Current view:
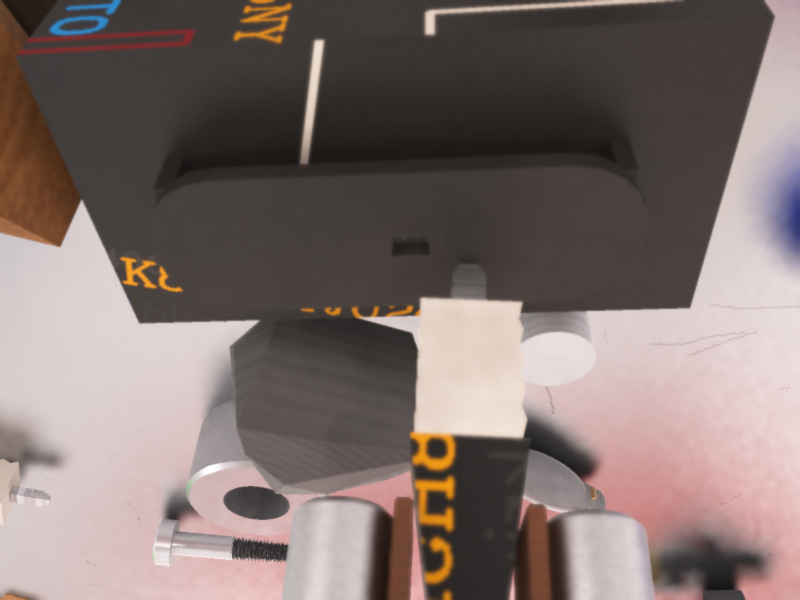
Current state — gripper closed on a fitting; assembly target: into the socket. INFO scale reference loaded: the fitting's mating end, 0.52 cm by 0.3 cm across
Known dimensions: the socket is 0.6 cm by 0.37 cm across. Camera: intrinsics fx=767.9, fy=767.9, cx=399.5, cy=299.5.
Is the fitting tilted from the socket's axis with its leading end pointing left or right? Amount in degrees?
right, 2°
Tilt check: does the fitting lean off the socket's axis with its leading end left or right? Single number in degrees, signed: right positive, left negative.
2
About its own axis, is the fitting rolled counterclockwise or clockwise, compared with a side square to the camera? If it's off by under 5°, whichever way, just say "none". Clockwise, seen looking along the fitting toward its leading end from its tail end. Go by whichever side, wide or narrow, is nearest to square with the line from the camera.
none
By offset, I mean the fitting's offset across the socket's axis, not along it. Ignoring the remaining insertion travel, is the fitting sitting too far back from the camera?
Yes.
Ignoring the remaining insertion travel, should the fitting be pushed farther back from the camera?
No.
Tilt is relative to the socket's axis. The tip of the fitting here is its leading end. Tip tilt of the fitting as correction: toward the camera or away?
As correction, the tip should be tilted 9° away from the camera.
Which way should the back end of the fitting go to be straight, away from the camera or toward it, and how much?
Toward the camera, 9 degrees.
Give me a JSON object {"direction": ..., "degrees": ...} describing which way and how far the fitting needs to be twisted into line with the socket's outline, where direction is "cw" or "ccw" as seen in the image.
{"direction": "ccw", "degrees": 4}
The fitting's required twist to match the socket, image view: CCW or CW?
CCW
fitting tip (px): [468, 266]
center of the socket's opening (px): [410, 247]
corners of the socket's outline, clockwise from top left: [390, 239], [428, 237], [429, 255], [392, 256]
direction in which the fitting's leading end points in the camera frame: [0.06, -0.81, 0.58]
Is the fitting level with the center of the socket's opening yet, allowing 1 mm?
yes
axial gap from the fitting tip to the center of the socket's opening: 0.6 mm
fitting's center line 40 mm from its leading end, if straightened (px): [479, 485]
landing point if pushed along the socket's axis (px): [468, 264]
